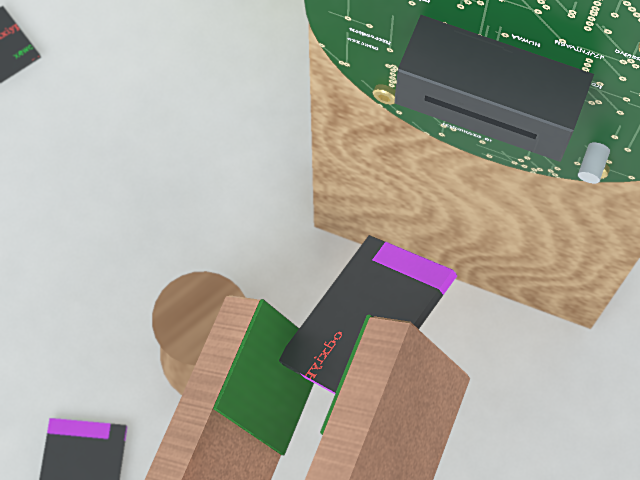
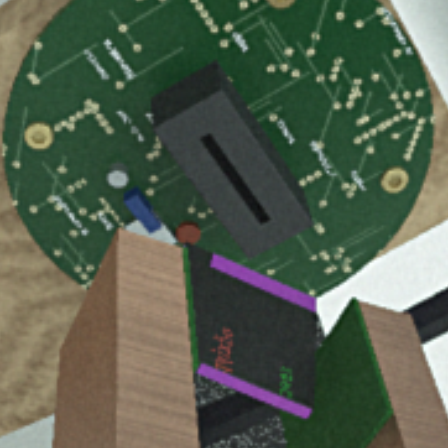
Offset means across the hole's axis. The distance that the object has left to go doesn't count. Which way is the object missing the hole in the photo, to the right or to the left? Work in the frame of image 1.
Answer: It's missing it to the left.
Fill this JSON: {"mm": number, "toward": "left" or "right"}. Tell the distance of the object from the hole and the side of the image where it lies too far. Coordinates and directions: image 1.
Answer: {"mm": 2.7, "toward": "left"}
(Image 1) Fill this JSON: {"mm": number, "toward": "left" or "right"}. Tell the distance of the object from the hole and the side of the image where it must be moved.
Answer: {"mm": 2.7, "toward": "right"}
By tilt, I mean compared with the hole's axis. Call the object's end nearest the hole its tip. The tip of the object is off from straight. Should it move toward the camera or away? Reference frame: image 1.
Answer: away
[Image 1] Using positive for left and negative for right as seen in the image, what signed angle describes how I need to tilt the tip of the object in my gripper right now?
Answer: 14°
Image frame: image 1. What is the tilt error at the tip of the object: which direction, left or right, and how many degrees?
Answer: Right, 14°
